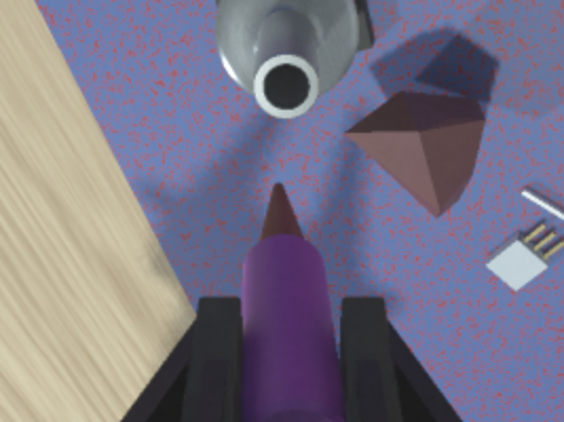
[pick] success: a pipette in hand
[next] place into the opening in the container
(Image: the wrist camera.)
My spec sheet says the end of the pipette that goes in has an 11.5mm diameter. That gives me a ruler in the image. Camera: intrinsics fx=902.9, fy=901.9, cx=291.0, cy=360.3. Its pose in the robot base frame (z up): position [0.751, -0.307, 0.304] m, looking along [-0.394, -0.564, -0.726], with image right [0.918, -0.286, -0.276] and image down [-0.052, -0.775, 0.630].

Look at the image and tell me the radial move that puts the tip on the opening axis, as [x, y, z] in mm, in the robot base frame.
[3.2, 5.7, -0.9]

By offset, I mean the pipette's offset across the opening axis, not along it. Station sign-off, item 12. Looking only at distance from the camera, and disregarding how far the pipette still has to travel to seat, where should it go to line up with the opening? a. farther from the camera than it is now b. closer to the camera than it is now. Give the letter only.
b

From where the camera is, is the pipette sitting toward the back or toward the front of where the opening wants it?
back

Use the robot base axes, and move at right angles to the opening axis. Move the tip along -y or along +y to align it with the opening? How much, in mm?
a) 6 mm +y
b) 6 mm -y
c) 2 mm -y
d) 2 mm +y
a

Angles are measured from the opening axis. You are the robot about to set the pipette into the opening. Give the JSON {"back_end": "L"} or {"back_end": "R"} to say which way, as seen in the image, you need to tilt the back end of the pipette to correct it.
{"back_end": "L"}

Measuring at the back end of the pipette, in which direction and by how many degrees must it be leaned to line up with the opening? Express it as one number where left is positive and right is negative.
+2°

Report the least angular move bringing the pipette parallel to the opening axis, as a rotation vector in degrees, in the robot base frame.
[2, -3, -1]

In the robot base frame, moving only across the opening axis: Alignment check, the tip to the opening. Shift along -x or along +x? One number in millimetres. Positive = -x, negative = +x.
-3

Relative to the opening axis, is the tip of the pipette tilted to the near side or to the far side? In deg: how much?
far side, 3°

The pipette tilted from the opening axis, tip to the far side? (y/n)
yes

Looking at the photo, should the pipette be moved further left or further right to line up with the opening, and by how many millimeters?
Further right, 1 mm

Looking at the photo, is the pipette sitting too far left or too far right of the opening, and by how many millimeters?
Too far left, 1 mm
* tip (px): (278, 187)
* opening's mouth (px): (286, 87)
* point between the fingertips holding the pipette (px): (291, 337)
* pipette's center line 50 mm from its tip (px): (285, 300)
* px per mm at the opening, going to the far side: 3.9
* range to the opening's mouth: 24.1 cm
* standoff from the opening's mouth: 45 mm
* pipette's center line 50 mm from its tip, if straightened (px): (274, 312)
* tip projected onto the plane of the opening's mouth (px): (280, 111)
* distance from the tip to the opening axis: 7 mm
